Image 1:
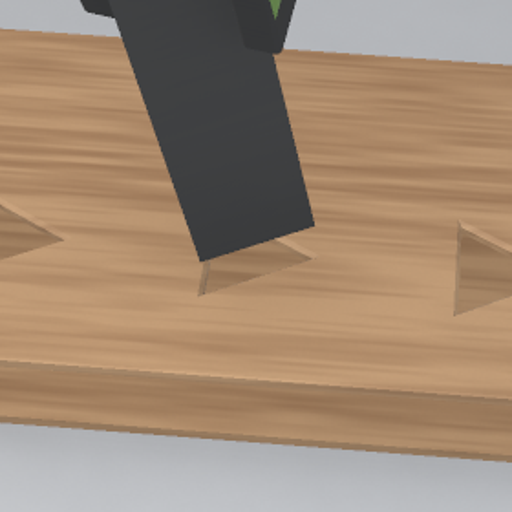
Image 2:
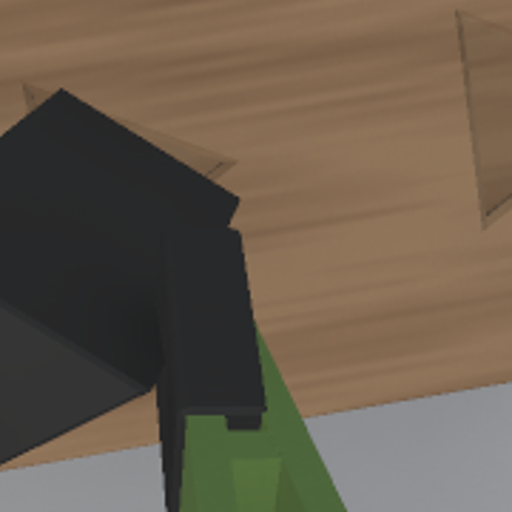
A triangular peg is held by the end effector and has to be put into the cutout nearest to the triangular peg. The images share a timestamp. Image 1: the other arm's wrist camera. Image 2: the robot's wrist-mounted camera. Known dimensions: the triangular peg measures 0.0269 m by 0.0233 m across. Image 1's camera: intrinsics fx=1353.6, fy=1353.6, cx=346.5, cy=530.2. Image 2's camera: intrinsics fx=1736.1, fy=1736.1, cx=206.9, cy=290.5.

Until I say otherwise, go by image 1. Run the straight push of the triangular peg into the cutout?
No. Swing the triangular peg's tail end 11° right, pivoting on its leading end. Twist it 10° counterclockwise, as seen from its tail end. Shift the triangular peg 1.7 mm left. Then slide it straight in.
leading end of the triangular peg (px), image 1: [250, 223]
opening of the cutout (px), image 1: [244, 250]
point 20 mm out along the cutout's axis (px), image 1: [241, 185]
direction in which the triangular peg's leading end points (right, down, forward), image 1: [0.16, 0.55, 0.82]
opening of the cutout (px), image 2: [108, 183]
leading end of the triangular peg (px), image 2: [122, 192]
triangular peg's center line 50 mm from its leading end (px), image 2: [38, 300]
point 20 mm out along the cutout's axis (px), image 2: [110, 214]
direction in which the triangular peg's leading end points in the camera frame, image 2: [0.12, -0.27, 0.95]
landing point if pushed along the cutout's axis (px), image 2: [121, 180]
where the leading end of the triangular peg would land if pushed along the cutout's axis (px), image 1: [251, 250]
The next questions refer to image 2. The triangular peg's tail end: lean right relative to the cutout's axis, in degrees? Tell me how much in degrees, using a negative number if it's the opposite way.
-11
